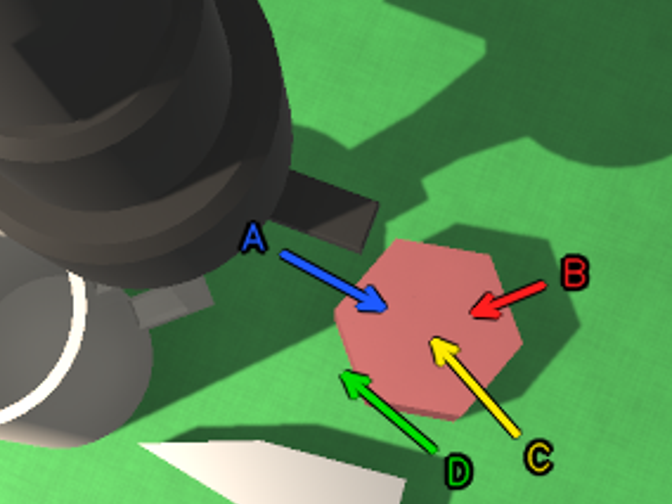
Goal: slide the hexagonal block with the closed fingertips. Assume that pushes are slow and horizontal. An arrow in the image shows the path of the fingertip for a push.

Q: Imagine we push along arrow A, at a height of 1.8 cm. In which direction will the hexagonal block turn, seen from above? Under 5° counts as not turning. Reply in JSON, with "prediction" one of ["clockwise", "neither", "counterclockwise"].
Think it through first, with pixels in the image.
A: The push goes from [283, 254] to [381, 306].
In the image, it goes mostly right.
The center of mass is at [425, 332].
The push's line passes through the center of mass.
Pushing right, through the center of mass, slides it with almost no turn.
Answer: {"prediction": "neither"}
